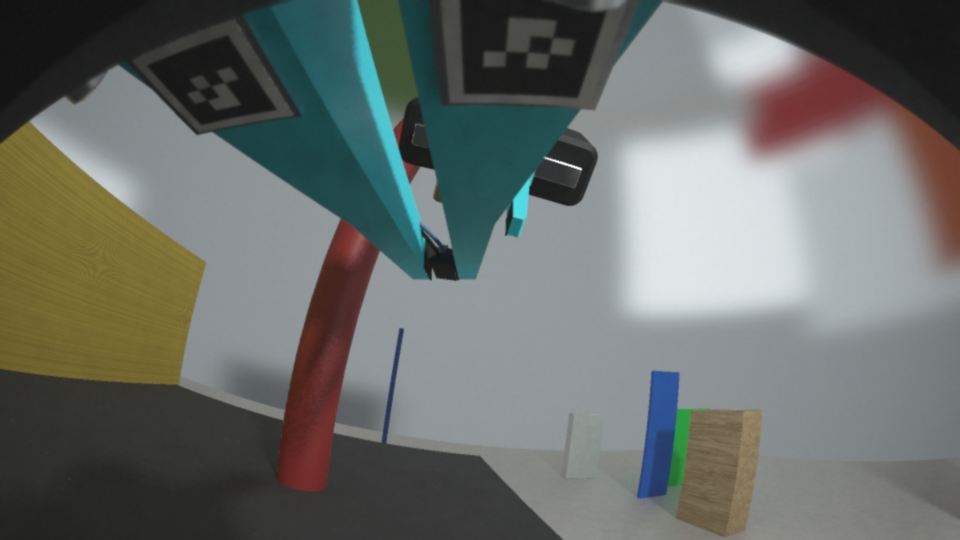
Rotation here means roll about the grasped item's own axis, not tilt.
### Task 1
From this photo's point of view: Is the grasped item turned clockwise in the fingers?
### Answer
yes
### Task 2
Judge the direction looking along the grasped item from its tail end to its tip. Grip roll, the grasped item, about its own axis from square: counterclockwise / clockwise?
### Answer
clockwise
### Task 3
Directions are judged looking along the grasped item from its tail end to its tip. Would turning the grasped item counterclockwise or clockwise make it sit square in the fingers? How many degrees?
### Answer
8° counterclockwise
